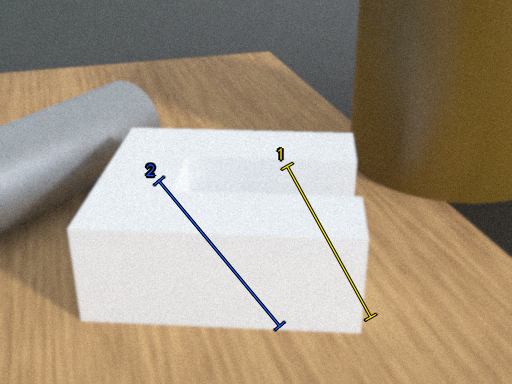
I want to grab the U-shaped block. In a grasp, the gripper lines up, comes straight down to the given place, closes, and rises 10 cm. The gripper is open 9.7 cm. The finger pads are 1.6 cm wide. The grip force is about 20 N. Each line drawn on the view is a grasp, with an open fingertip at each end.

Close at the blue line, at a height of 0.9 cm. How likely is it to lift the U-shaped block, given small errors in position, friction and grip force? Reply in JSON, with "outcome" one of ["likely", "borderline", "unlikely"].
{"outcome": "unlikely"}

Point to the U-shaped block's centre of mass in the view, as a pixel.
(219, 216)
